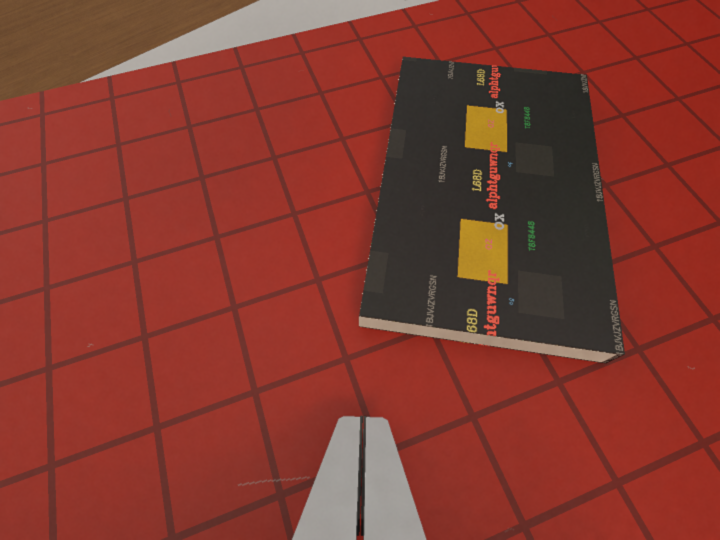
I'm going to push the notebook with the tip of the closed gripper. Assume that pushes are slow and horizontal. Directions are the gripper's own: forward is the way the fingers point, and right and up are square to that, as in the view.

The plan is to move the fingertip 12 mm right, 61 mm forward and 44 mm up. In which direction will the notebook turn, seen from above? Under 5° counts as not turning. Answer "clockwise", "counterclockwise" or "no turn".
clockwise
